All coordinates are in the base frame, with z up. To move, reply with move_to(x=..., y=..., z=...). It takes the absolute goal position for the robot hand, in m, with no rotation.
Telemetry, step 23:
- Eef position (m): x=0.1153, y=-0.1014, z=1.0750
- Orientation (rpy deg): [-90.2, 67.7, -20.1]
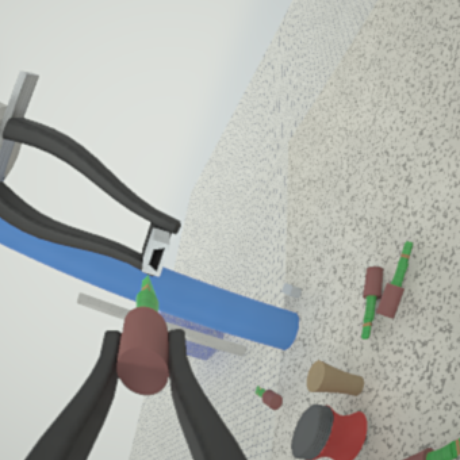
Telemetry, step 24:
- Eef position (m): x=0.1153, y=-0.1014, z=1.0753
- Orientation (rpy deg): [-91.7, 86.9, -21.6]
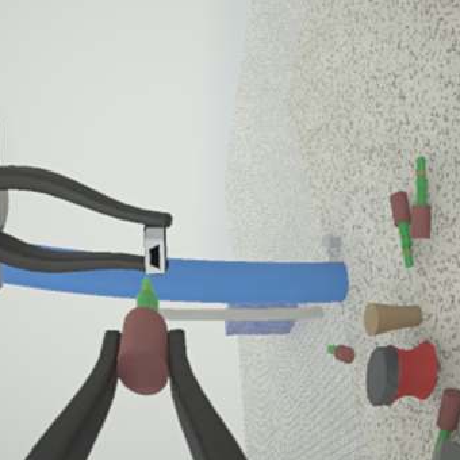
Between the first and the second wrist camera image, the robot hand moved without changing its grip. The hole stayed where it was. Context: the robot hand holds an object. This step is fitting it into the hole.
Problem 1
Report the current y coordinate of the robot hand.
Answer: -0.1014 m
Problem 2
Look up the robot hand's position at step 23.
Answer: x=0.1153, y=-0.1014, z=1.0750
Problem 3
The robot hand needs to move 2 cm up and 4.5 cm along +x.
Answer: move_to(x=0.1603, y=-0.1014, z=1.0953)
